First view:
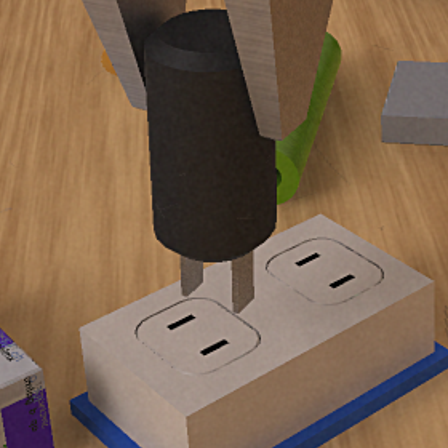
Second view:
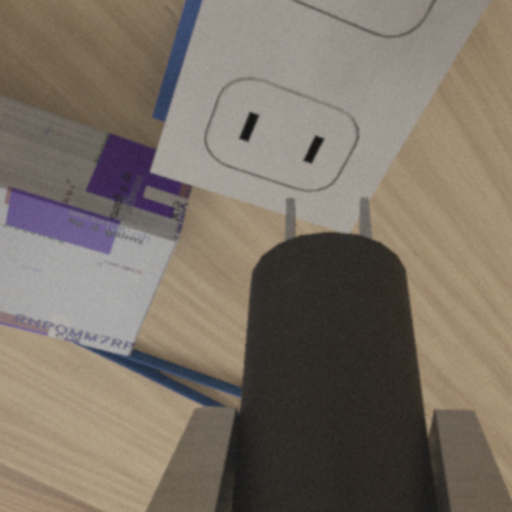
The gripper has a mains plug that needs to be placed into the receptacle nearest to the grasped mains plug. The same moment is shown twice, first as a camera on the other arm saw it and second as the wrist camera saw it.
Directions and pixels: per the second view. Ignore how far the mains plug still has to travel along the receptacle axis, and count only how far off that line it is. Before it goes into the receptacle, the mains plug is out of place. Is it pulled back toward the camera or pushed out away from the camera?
Pushed out
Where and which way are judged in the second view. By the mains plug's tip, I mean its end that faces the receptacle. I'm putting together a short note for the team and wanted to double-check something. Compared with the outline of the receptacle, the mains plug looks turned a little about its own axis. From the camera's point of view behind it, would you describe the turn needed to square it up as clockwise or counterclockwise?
Clockwise
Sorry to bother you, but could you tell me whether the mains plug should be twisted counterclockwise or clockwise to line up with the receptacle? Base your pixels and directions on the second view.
Clockwise
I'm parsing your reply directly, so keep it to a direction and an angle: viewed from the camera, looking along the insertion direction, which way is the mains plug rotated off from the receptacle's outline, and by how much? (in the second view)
counterclockwise 22°
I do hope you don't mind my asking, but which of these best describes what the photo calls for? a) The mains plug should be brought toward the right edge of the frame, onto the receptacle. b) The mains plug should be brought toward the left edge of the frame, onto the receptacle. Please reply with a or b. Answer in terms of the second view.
b
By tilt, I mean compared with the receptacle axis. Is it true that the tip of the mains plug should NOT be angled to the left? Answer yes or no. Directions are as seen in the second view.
yes
